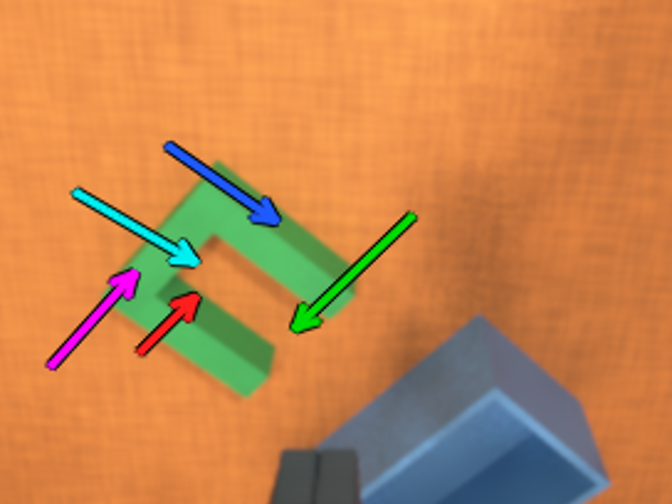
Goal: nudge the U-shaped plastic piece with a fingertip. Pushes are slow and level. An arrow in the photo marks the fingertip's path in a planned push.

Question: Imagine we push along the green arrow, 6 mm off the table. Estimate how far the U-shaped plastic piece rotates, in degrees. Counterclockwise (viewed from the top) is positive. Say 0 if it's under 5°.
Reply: -37
